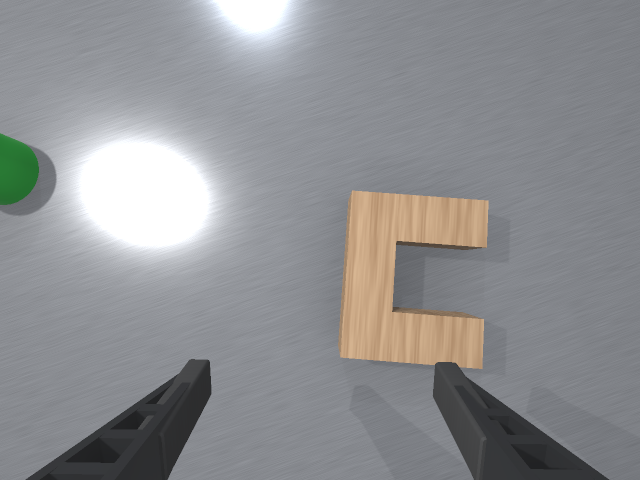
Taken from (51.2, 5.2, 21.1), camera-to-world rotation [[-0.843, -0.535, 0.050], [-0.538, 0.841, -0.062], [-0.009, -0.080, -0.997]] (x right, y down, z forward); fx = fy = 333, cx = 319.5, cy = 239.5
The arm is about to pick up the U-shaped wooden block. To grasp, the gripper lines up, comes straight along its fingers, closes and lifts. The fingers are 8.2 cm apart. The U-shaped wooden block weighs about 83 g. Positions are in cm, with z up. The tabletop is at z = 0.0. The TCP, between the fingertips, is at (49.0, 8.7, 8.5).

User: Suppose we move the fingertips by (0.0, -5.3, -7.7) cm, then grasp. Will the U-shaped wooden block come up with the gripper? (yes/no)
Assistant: yes

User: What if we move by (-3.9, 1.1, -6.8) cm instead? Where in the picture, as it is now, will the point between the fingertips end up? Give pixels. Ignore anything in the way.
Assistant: (370, 393)

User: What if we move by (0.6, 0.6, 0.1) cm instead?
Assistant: (298, 384)

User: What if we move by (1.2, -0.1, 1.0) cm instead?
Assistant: (294, 366)

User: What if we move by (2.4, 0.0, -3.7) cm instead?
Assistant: (280, 325)

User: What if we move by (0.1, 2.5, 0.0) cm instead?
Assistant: (283, 435)

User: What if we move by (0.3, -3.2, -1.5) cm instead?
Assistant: (358, 296)
